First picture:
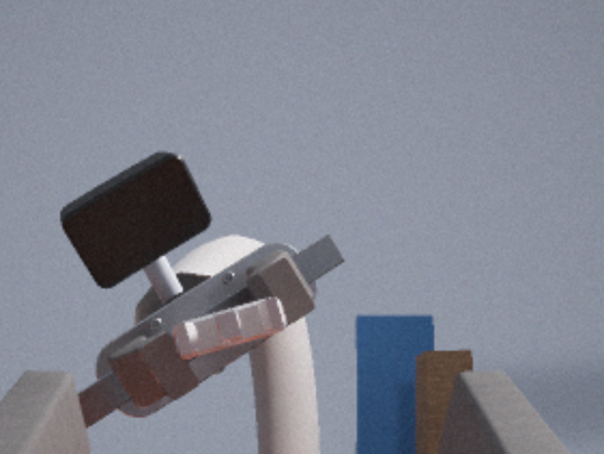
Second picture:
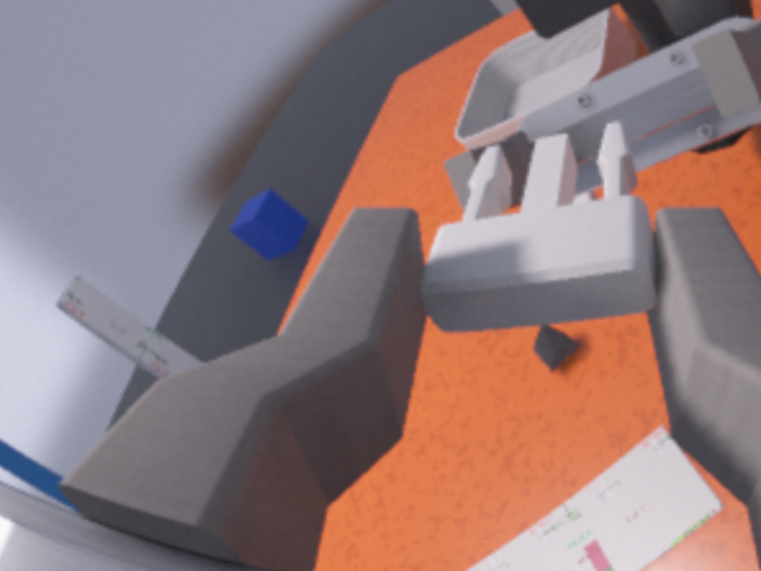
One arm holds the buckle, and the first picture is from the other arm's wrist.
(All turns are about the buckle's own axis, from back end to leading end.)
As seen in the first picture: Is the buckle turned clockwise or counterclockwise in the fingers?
clockwise

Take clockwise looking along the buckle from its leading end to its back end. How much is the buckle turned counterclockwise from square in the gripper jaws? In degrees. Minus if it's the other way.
-17

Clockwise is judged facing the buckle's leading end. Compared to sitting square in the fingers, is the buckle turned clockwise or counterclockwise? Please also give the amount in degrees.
clockwise, 17°
